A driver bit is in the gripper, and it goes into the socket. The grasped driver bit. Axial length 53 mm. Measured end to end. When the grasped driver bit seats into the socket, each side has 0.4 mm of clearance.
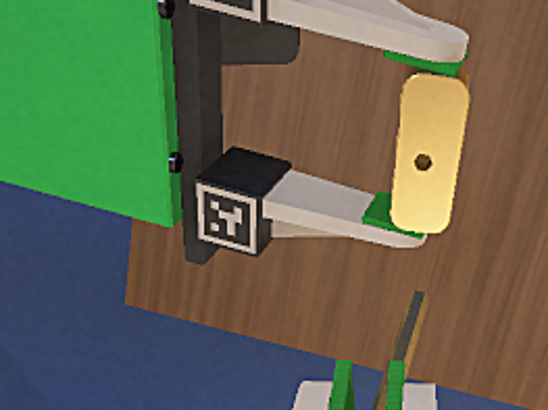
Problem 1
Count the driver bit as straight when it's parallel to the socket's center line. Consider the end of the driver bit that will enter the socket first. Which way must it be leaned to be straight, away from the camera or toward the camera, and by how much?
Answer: Away from the camera, 3°
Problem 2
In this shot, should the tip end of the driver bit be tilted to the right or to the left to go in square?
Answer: It should be tilted to the left.
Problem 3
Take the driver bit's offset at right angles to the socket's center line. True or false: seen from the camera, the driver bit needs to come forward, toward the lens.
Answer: False
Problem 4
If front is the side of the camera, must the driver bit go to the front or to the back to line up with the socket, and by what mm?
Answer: To the back, 1.2 mm.
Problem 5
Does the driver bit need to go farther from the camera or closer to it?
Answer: Farther from the camera, by 1.2 mm.
